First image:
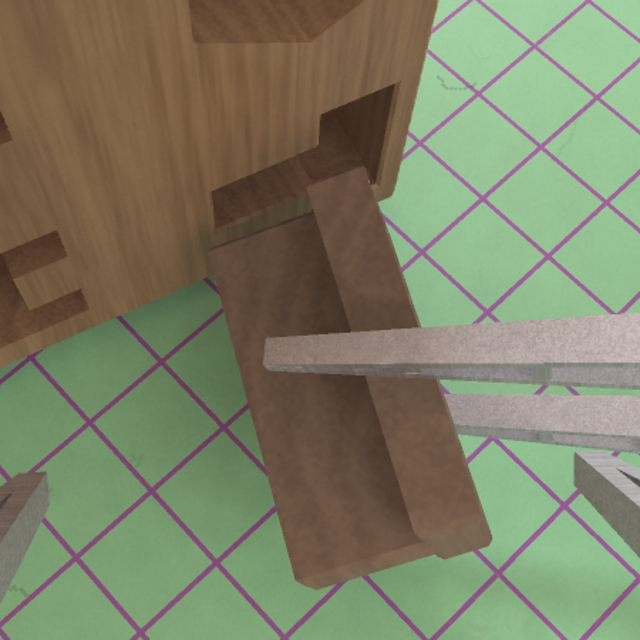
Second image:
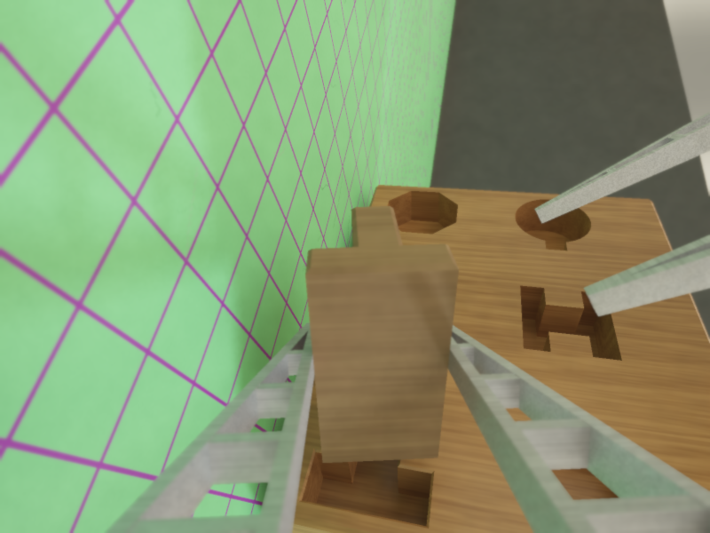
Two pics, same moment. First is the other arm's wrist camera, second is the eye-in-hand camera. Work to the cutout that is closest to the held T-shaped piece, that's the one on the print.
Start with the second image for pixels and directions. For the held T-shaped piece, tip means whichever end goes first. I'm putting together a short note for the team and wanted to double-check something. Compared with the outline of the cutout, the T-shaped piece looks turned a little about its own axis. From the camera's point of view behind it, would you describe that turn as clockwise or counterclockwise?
Counterclockwise
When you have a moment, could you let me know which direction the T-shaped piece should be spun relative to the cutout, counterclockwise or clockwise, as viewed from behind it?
Clockwise
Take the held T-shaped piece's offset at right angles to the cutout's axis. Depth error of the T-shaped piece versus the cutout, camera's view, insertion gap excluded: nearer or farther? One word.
farther
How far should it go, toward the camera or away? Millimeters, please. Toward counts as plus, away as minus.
+6.4 mm
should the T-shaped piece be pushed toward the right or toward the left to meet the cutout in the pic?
toward the left
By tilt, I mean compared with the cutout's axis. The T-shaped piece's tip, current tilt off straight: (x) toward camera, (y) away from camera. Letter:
x
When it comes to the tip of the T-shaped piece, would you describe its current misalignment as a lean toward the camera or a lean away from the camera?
Toward
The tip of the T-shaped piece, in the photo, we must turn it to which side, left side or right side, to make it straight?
right
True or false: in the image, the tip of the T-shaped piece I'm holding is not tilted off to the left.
False
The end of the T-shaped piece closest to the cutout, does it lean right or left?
It leans left.
